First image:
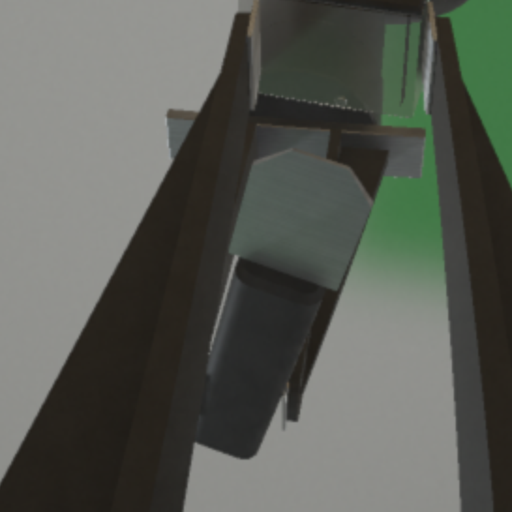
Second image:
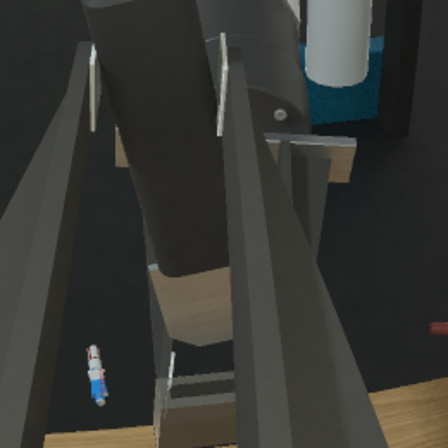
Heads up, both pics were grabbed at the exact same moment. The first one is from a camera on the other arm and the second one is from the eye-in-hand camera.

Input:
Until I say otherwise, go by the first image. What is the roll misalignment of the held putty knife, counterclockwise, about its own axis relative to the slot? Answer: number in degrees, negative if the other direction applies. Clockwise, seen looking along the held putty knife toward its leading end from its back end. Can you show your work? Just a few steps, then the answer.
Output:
Across its leading end, its midline runs from [292, 148] to [349, 168]
Matched to the slot, that would run from [293, 148] to [348, 169]
So it's rolled about 2° clockwise
Final answer: -2
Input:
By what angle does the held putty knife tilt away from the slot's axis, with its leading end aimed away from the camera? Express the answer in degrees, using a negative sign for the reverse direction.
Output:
-5
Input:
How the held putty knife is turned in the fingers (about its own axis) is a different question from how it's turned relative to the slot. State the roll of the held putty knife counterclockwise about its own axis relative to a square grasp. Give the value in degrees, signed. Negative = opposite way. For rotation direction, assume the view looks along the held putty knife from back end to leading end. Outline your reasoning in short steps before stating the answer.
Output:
Across its leading end, its midline runs from [292, 148] to [349, 168]
Square in the fingers, that would run from [292, 151] to [349, 165]
So it's rolled about 8° counterclockwise
Final answer: 8
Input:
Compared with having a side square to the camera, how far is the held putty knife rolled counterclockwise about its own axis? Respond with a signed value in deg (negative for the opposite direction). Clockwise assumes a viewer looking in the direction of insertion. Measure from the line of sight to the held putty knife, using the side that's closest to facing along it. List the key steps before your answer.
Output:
Across its leading end, its midline runs from [292, 148] to [349, 168]
Square to the camera, that would run from [292, 149] to [349, 167]
So it's rolled about 2° counterclockwise
Final answer: 2
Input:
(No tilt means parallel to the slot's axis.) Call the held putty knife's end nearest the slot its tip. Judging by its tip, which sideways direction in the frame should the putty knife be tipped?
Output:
Left
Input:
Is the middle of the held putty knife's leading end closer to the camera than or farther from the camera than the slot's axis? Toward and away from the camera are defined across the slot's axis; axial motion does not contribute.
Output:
closer
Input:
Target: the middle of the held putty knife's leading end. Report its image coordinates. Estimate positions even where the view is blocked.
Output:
[321, 158]
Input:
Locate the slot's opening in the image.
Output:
[331, 91]
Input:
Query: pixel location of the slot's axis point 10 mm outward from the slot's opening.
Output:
[330, 128]
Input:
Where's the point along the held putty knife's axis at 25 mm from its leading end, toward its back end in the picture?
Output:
[295, 234]
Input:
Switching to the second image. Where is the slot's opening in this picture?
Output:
[222, 386]
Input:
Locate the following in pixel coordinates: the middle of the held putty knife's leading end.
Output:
[221, 340]
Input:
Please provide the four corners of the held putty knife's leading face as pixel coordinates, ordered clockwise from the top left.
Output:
[199, 343], [242, 334], [243, 337], [199, 346]
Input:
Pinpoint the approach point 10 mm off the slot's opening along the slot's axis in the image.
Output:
[225, 366]
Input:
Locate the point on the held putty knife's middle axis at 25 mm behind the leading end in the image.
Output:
[208, 287]
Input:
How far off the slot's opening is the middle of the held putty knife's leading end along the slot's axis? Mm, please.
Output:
12.4 mm
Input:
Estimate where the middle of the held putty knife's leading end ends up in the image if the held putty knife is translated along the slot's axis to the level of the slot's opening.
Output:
[217, 366]
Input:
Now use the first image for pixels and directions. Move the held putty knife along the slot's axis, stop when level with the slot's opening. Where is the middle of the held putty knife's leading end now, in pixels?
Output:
[322, 111]
